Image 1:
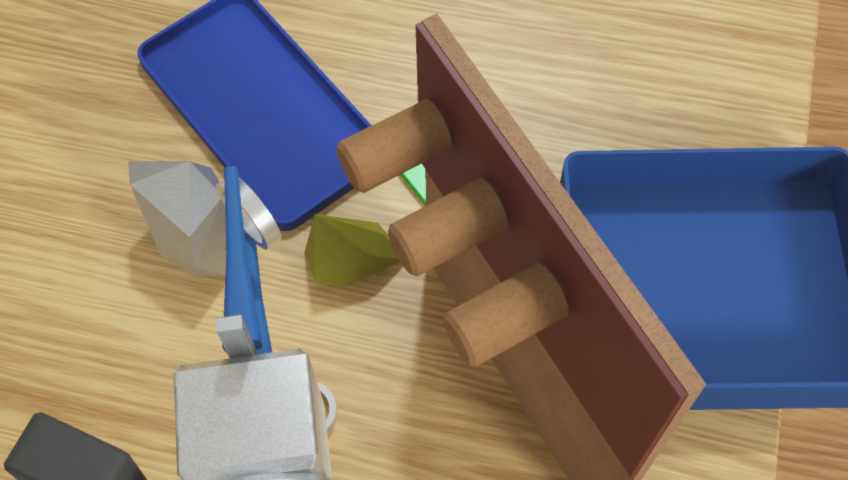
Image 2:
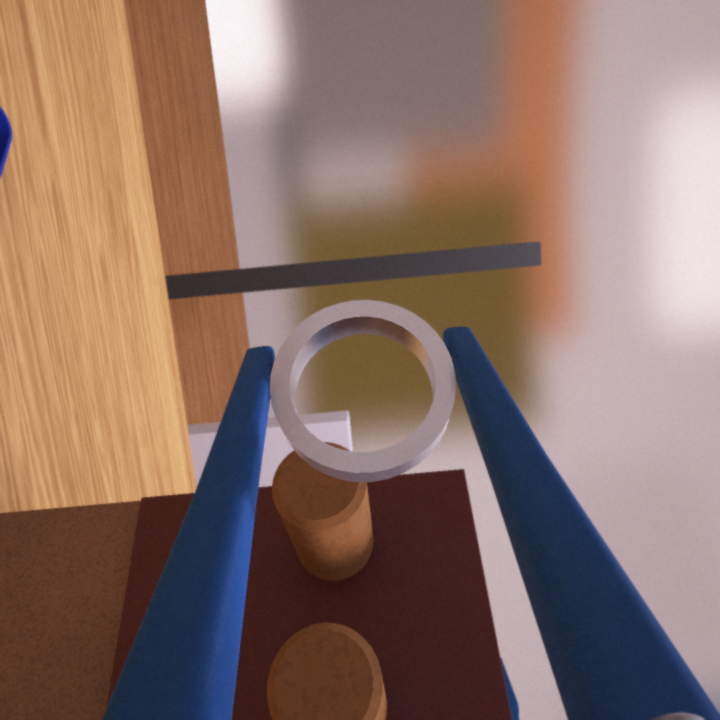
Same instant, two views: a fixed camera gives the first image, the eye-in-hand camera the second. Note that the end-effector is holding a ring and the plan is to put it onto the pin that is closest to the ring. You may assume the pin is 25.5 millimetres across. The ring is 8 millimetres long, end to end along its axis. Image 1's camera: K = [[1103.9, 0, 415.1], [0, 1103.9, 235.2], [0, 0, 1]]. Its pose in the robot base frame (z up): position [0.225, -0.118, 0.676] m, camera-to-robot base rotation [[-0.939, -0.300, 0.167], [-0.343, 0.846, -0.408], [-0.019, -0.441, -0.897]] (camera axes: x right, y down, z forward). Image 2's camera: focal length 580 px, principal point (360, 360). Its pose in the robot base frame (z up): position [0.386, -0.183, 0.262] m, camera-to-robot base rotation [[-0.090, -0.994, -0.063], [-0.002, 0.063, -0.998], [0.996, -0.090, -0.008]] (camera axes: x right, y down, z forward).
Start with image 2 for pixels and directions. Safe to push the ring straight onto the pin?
Not yet. Swing the ring's tail end 12 deg away from the camera, pivoting on its leading end. Move the ring 14 mm left and 6 mm away from the camera. Then slide it straight on.
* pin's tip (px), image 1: (347, 169)
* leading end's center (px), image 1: (255, 206)
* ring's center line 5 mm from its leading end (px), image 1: (246, 213)
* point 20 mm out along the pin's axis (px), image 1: (308, 189)
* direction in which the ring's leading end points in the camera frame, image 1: [0.74, -0.60, 0.28]
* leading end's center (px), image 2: (363, 395)
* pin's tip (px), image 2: (318, 480)
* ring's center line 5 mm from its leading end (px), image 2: (362, 385)
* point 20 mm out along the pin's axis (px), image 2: (308, 444)
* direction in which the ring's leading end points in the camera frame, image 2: [0.04, 0.41, 0.91]
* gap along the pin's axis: 45 mm
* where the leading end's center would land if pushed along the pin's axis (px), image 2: (373, 489)
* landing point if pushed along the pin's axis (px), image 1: (349, 159)
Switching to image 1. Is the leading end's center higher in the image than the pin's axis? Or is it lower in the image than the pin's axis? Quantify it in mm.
3 mm higher
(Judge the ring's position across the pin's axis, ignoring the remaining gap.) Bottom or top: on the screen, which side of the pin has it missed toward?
top
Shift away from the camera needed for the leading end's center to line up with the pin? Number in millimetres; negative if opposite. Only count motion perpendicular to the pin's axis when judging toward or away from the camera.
+14
